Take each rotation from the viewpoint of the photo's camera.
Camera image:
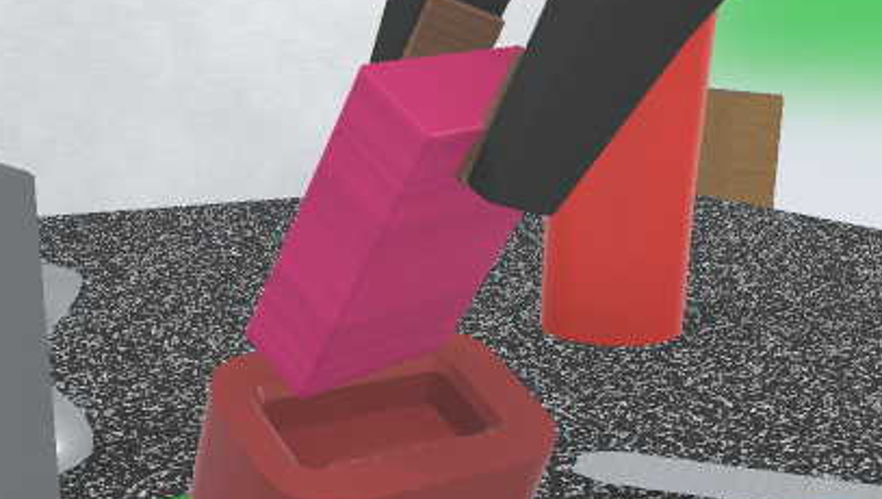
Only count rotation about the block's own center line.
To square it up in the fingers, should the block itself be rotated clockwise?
yes
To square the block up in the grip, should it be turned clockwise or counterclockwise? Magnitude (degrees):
clockwise, 14°
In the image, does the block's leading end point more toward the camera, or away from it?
away
